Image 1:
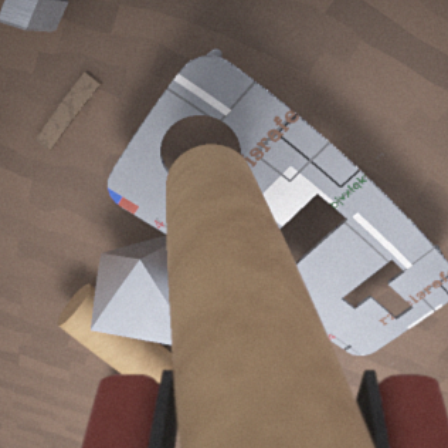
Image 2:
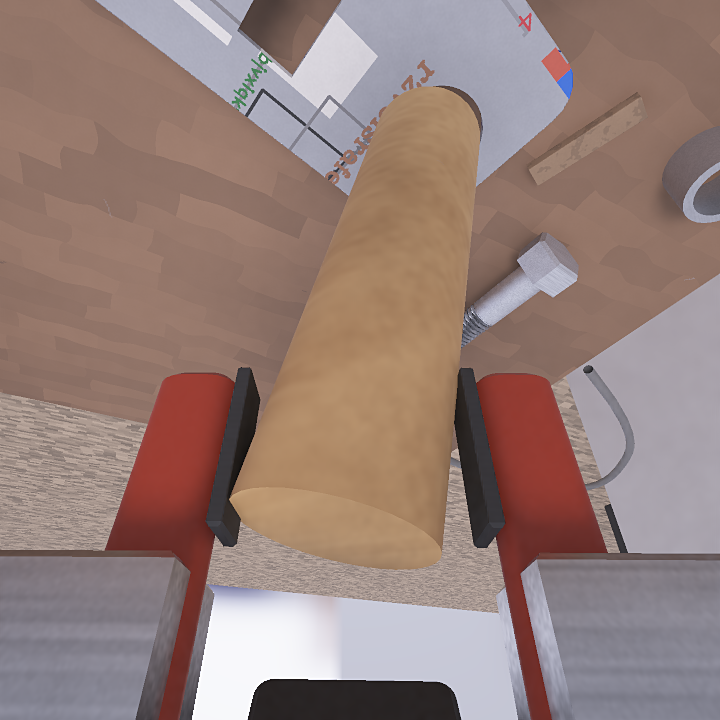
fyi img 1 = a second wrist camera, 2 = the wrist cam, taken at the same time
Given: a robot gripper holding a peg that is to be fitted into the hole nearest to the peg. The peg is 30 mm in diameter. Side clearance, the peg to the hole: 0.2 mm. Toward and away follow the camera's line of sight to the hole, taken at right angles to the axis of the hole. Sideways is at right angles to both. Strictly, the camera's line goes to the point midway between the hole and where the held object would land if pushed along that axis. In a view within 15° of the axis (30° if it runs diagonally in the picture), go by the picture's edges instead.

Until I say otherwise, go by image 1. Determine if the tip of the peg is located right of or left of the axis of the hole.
Right

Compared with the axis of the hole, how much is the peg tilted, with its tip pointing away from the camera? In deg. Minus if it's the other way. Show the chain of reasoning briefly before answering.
Tip at (209, 185)
50 mm back along its center line: (228, 265)
If it were straight, that would be at (186, 269)
The difference has a component of 13.4 px closer to the camera
At about 3.3 px/mm, that's 13.4 / 3.3 = 4.1 mm
Its tail end leans asin(4.1 / 50) = 5° that way, so its tip points farther from the camera
=> 5

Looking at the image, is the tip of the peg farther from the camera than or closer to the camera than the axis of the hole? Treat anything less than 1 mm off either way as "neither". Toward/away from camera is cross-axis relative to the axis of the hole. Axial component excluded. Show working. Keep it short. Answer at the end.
Image 1: tip at (209, 185), hole at (200, 153)
Image 2: tip at (426, 143), hole at (434, 137)
Let g be the gap along the axis, d the offset away from image 1's camera, and s the offset to the right in image 1
s ≈ 7.0 mm
In image 1 it looks 9.2 mm out along the axis: 0.37 g + 0.93 d - 0.06 s = 9.2
In image 2 it looks 0.8 mm out along the axis: 0.45 g - 0.66 d - 0.6 s = 0.8
Solving: g = 16.6 mm, d = 3.7 mm
=> Farther
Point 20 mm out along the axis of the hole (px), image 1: (191, 173)
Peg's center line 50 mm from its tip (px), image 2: (399, 253)
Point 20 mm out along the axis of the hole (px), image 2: (441, 170)
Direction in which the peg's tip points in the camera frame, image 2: [0.22, -0.78, 0.59]
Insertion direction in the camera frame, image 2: [0.01, -0.80, 0.61]
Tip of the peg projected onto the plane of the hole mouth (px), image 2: (420, 117)
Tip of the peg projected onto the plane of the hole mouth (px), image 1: (214, 167)

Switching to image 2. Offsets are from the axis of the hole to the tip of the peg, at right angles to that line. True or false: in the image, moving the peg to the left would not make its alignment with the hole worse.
False

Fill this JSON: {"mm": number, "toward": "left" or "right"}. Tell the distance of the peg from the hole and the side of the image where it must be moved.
{"mm": 2.8, "toward": "right"}

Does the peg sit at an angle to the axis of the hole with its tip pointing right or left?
Right

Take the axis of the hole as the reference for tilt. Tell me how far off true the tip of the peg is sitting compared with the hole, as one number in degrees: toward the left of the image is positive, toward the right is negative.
-11°
